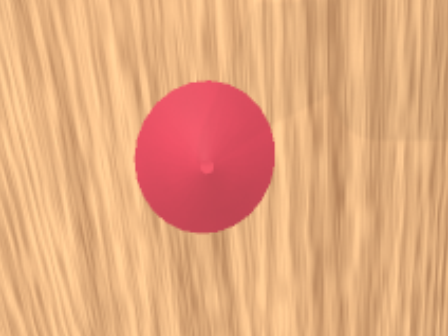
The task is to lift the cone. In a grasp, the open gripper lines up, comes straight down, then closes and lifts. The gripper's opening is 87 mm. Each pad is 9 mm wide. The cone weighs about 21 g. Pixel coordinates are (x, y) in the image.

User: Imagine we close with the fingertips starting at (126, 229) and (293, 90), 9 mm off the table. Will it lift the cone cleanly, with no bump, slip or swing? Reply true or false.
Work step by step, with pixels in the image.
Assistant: Way in: clear.
The fingers overlap it by 13 mm from their tips.
They meet a corner or a slope.
That's too steep for friction to hold.
Answer: false
